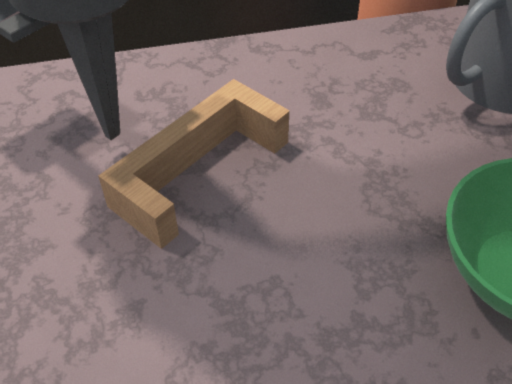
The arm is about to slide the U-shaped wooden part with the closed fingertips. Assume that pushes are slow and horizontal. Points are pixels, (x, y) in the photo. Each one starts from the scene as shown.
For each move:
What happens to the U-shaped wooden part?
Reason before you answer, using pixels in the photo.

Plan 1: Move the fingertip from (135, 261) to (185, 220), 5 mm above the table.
Center of mass: (190, 151)
Looking along the push, its line passes 33 mm right of the center of mass.
Pushing on the right turns it counterclockwise.
Answer: It slides, and turns counterclockwise by about 10° (seen from above).

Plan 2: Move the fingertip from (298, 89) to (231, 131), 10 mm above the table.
Center of mass: (190, 151)
The line of the push goes through the center of mass.
That leaves almost no lever to turn it.
Answer: It slides along with almost no turn.
